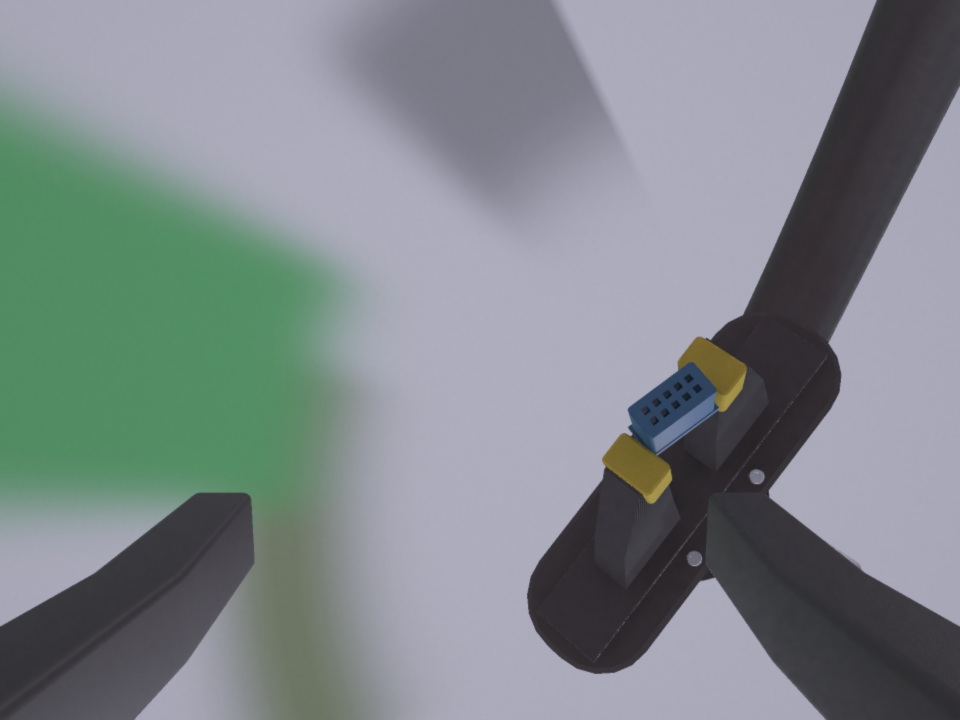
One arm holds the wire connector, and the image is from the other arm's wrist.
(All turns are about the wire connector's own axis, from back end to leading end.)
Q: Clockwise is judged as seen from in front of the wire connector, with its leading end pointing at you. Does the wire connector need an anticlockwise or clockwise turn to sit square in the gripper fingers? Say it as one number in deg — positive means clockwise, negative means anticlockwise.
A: -15
